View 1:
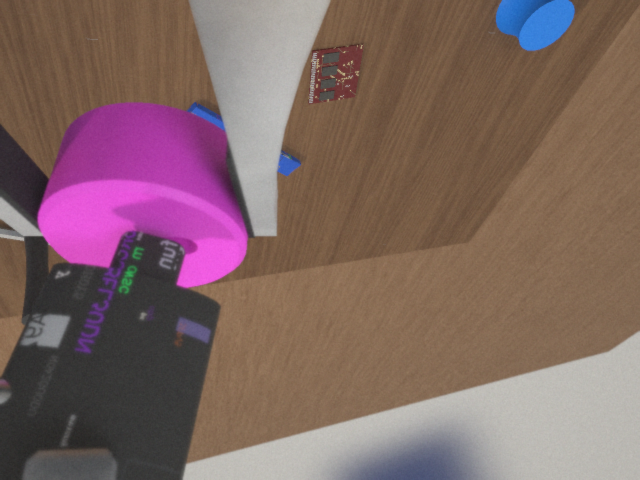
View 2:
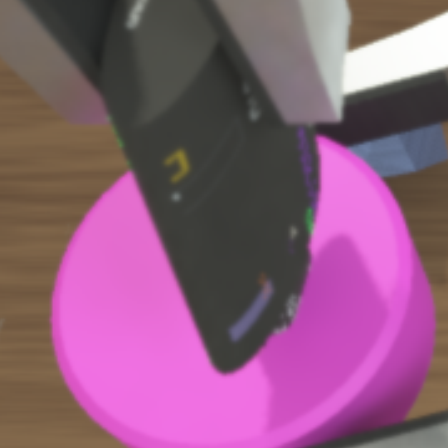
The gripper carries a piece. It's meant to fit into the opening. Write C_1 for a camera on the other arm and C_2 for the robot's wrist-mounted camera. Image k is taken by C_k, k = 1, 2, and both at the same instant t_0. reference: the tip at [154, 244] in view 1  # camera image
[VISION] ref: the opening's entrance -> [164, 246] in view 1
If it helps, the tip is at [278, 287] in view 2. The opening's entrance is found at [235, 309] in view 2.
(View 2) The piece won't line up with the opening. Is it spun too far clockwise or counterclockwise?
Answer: It's spun 19.1° too far clockwise.
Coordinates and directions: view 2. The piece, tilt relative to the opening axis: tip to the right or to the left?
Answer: Left
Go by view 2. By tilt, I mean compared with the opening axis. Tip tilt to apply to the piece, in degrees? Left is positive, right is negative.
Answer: -5.4°
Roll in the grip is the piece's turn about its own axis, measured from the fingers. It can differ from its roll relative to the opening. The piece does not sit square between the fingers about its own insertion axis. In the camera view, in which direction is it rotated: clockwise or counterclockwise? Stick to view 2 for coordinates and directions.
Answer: Clockwise
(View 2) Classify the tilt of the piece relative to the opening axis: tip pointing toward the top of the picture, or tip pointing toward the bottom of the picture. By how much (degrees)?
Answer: 5.9° down
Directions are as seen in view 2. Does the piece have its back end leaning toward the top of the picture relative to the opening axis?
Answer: Yes
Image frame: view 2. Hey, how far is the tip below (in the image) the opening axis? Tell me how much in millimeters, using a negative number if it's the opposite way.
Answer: -1.9
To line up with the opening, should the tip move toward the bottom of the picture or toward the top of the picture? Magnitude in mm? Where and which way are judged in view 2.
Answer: 1.9 mm down
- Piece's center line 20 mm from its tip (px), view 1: [129, 316]
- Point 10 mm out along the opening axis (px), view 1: [158, 280]
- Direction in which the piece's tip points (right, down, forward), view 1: [0.08, -0.78, 0.61]
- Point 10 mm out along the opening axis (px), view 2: [215, 283]
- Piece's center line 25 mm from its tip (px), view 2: [251, 193]
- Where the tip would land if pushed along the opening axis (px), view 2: [284, 297]
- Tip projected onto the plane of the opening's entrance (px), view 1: [156, 231]
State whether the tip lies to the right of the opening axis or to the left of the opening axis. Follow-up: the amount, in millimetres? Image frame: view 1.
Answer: 2.6 mm left
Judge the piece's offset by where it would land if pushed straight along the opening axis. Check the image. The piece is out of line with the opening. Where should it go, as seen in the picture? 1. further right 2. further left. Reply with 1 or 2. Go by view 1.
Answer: 1
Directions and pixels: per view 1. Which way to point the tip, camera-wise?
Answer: Toward the camera.
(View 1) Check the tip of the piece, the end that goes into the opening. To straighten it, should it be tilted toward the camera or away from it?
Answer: Toward the camera
